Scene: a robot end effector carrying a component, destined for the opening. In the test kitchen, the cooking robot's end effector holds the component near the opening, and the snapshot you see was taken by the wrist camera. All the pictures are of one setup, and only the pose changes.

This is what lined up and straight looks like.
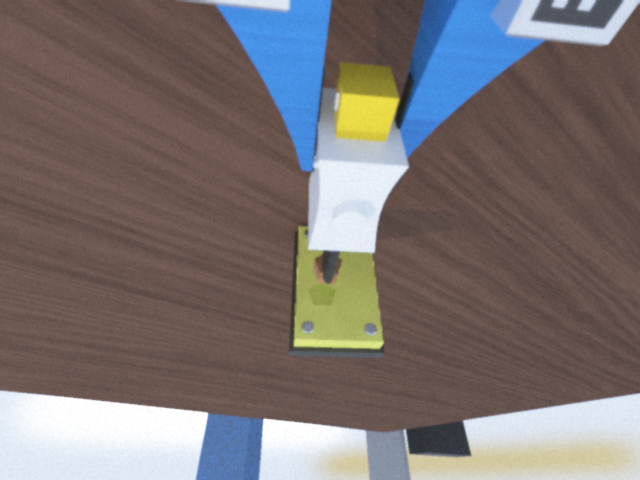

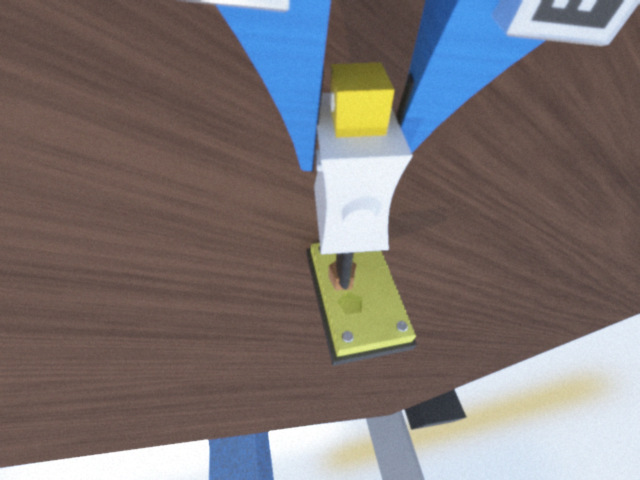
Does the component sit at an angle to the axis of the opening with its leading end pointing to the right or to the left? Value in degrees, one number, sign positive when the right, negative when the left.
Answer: 4.6

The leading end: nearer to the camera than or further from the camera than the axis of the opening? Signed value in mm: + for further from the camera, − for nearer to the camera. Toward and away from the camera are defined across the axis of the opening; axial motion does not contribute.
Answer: -7.5

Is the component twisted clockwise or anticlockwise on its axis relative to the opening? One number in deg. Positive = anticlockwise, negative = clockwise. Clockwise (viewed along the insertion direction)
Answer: -8.0
